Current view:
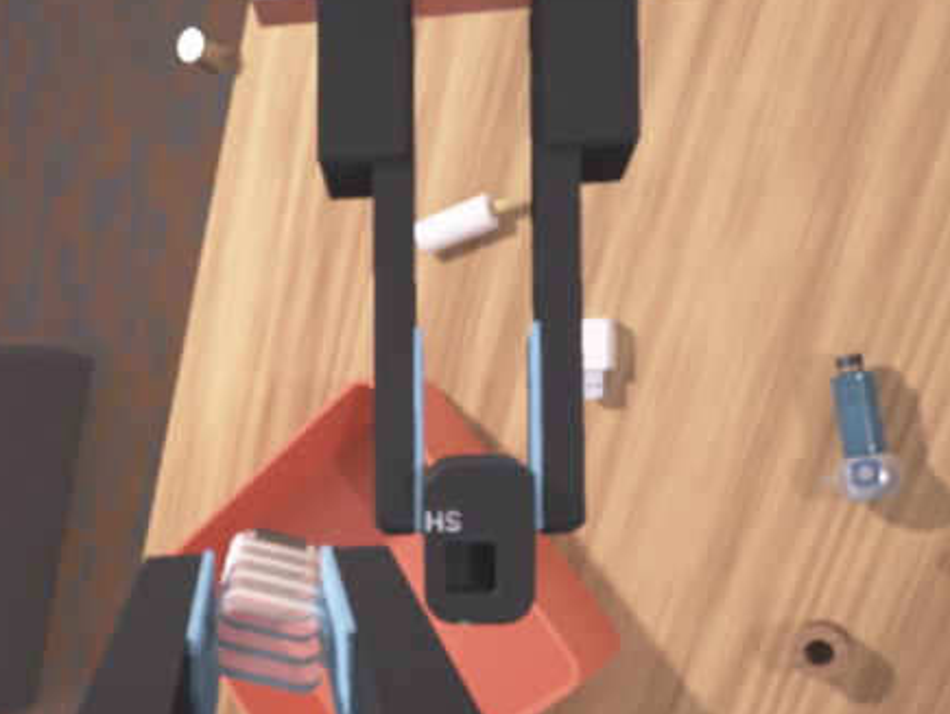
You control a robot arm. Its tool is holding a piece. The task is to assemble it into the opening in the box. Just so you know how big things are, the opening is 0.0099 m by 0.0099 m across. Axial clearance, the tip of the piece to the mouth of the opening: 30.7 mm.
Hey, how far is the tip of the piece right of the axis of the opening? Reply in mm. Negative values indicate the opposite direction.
-34

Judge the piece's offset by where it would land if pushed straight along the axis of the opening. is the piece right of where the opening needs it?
no

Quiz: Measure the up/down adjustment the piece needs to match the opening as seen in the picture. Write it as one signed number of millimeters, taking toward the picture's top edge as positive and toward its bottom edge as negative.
-7 mm

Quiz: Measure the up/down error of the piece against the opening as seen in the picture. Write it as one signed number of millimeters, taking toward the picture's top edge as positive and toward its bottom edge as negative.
+7 mm

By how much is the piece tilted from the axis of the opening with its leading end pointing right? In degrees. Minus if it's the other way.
-8

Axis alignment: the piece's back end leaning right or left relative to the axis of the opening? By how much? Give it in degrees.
8 degrees right

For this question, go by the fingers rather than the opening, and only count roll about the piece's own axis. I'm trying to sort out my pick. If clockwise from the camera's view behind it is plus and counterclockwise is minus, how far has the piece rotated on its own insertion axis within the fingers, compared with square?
16°

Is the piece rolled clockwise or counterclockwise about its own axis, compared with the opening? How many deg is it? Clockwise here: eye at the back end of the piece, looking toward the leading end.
16 degrees clockwise

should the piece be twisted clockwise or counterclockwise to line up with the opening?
counterclockwise
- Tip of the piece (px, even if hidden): (274, 558)
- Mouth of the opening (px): (470, 568)
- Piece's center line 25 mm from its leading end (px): (272, 592)
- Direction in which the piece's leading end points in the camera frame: [0.02, -0.20, 0.98]
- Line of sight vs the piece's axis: 12 degrees
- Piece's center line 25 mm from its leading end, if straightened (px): (248, 593)
